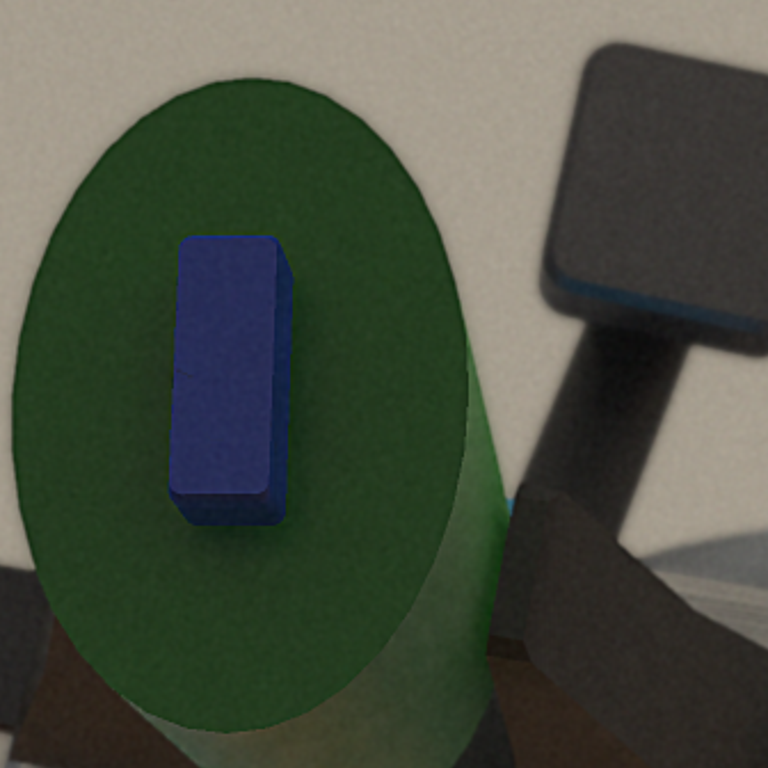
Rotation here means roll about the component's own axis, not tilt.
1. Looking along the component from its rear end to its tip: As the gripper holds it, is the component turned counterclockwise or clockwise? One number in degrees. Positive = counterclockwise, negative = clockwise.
-10
